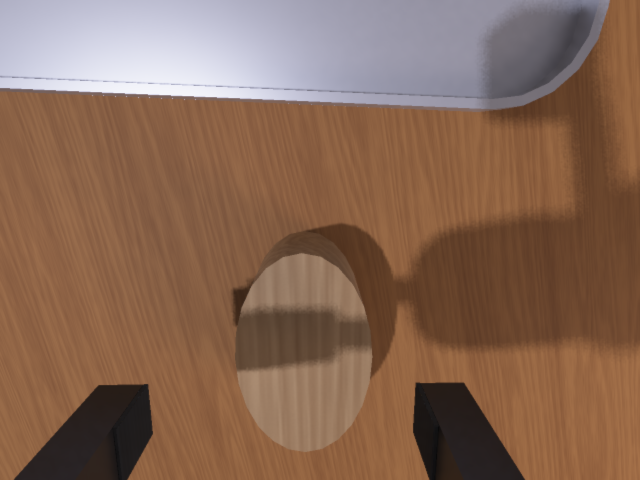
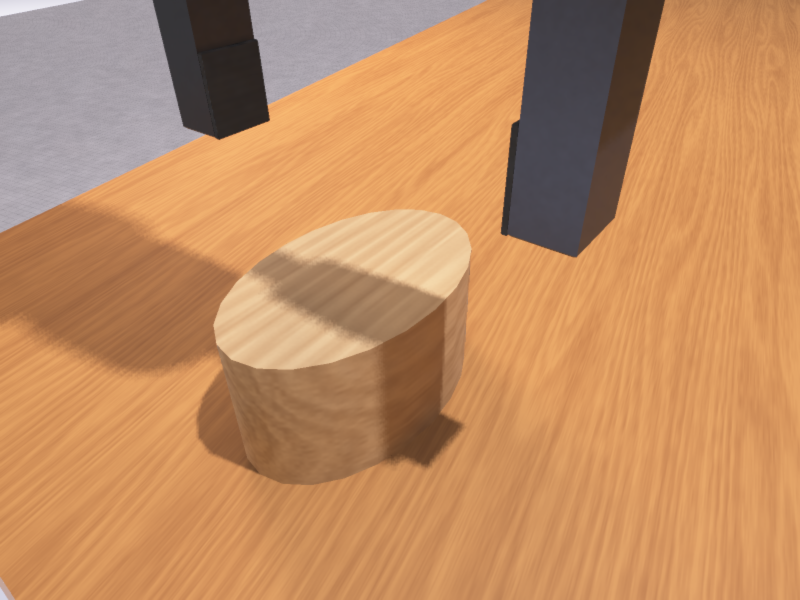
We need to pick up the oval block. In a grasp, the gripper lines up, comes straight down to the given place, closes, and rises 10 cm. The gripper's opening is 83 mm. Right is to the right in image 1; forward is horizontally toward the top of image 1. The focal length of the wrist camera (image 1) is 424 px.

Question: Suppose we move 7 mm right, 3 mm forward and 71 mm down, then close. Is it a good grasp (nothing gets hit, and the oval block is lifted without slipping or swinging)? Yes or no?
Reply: Yes

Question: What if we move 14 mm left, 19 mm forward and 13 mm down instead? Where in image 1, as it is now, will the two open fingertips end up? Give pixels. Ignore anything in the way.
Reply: (118, 335) and (366, 334)
